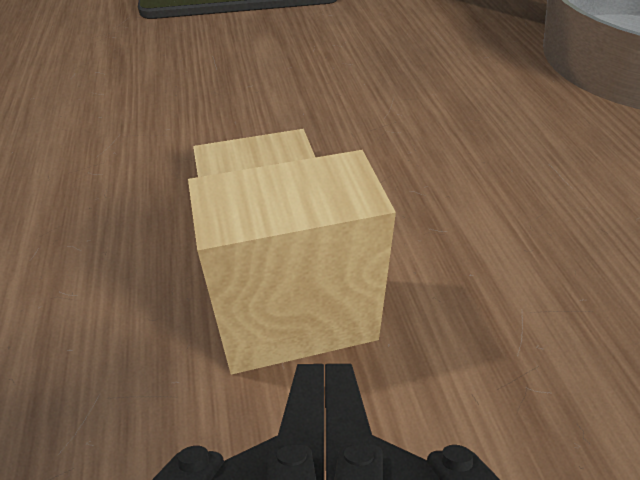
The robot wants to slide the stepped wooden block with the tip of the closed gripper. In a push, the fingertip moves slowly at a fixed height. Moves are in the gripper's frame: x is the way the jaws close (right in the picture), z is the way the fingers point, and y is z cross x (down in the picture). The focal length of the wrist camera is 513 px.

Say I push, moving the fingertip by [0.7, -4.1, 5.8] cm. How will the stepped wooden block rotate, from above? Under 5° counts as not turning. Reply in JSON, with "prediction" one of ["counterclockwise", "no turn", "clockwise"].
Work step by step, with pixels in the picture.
The push goes from [324, 387] to [344, 186].
In the picture, it goes mostly up.
The center of mass is at [280, 238]. Projected to the push's height, it's at [274, 166].
The push's line passes right of the center of mass.
Pushing up, right of the center of mass, turns it counterclockwise.
Answer: {"prediction": "counterclockwise"}
